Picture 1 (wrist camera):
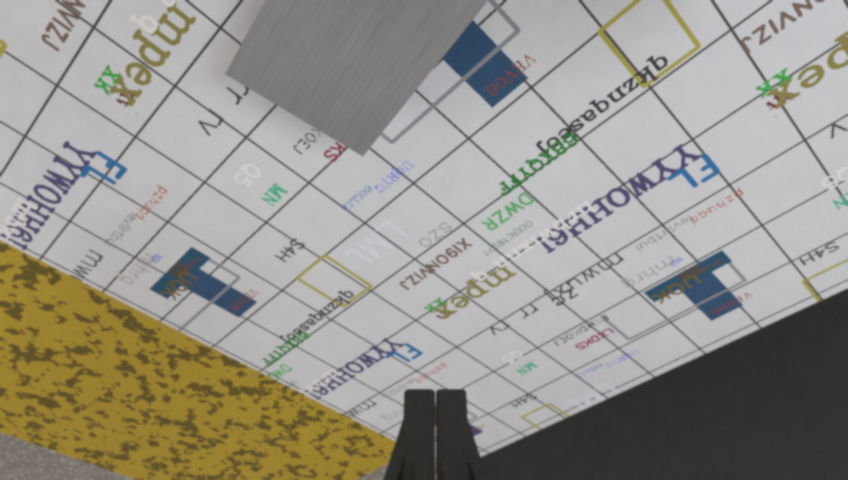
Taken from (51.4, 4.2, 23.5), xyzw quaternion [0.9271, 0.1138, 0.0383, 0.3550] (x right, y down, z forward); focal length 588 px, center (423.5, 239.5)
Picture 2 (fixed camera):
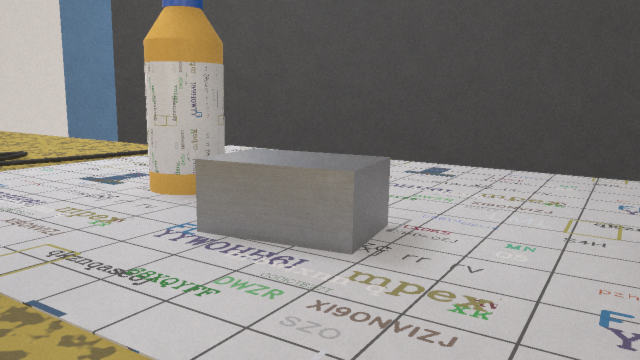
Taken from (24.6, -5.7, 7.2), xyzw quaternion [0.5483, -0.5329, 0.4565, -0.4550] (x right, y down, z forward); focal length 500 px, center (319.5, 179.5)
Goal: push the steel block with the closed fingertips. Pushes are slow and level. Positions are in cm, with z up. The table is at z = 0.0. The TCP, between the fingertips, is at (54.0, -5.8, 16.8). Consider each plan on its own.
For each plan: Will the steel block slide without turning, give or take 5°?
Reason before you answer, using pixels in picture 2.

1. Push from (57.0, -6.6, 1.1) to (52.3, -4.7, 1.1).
Center of mass: (296, 193)
Path: (339, 188) to (306, 203)
The line of the push goes through the center of mass.
That leaves almost no lever to turn it.
Answer: Yes

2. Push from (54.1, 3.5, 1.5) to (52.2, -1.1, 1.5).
Center of mass: (296, 193)
Path: (172, 187) to (244, 195)
The line of the push goes through the center of mass.
That leaves almost no lever to turn it.
Answer: Yes
